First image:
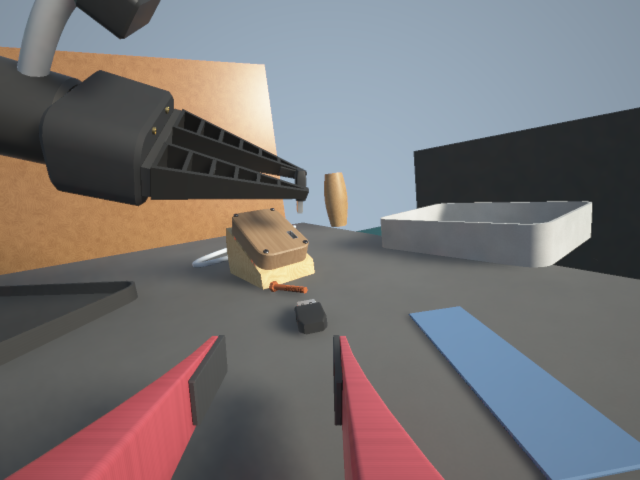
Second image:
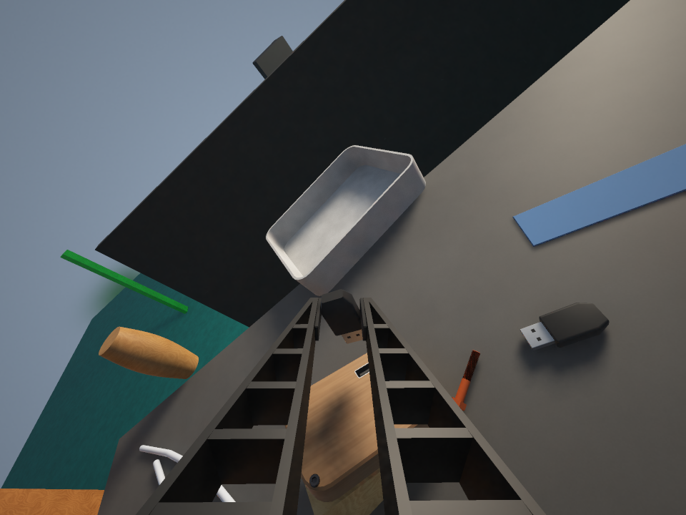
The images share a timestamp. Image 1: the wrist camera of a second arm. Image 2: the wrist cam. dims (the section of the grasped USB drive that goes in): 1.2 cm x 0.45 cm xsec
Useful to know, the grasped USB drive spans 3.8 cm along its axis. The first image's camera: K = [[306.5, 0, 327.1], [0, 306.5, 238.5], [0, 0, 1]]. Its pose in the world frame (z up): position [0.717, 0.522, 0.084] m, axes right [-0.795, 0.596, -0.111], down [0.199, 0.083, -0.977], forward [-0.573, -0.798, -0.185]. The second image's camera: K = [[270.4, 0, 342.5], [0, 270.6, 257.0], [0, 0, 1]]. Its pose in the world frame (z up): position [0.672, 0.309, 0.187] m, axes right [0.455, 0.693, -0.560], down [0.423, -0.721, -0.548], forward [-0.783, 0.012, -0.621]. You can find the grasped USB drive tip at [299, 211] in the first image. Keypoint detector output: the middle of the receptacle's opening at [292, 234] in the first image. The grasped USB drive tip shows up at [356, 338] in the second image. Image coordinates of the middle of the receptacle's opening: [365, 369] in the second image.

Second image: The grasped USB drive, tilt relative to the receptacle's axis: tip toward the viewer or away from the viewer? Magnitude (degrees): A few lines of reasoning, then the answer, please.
Tip at [356, 338]
30 mm back along its center line: [337, 305]
If it were straight, that would be at [347, 300]
The difference has a component of 2.5 px toward the viewer
At about 1.34 px/mm, that's 2.5 / 1.34 = 1.9 mm
Its back end leans asin(1.9 / 30) = 4° that way, so its tip points away from the viewer
So: Away, 4°
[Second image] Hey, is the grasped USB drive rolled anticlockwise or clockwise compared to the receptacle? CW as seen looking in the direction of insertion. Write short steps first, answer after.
Across its tip, its midline runs from [346, 340] to [366, 335]
Matched to the receptacle, that would run from [347, 344] to [364, 332]
So it's rolled about 26° clockwise
So: Clockwise
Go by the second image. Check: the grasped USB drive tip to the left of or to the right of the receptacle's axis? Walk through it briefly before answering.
Tip at [356, 338], receptacle at [365, 369]
Gap along the axis ≈ 24.2 mm
Pushed straight in, it lands at [362, 363]
Its miss has a component of 2.1 px to the left
Scale that way ≈ 1.62 px/mm
Offset = 2.1 / 1.62 = 1.3 mm
So: Left
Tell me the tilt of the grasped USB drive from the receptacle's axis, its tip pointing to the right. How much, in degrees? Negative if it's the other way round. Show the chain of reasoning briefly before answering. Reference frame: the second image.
Tip at [356, 338]
30 mm back along its center line: [337, 305]
If it were straight, that would be at [347, 300]
The difference has a component of 10.7 px to the left
At about 1.95 px/mm, that's 10.7 / 1.95 = 5.5 mm
Its back end leans asin(5.5 / 30) = 11° that way, so its tip points to the right
So: 11
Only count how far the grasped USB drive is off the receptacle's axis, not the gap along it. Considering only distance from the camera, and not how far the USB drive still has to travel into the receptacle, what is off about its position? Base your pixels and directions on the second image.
It is too far from the camera
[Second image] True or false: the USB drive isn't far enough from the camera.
False
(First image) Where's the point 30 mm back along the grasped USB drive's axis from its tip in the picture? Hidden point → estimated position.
[300, 178]
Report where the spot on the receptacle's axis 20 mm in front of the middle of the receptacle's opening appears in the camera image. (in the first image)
[294, 216]
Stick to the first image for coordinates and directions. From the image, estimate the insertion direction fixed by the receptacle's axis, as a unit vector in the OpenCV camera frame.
[-0.17, 0.83, 0.53]
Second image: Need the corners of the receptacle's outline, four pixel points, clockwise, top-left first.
[354, 371], [372, 360], [376, 367], [359, 377]
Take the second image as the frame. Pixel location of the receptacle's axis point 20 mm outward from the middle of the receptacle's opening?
[361, 348]
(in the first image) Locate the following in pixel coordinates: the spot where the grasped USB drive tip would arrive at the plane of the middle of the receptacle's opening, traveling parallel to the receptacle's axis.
[296, 233]
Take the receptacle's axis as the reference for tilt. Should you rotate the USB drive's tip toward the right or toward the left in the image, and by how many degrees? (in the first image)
Toward the left, 6°
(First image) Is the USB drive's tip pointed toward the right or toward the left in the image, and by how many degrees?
Toward the right, 6°
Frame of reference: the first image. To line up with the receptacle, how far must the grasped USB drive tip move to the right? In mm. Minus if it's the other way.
-3.8
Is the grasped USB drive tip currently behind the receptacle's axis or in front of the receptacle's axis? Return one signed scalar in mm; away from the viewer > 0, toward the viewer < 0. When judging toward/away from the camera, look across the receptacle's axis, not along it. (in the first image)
2.4
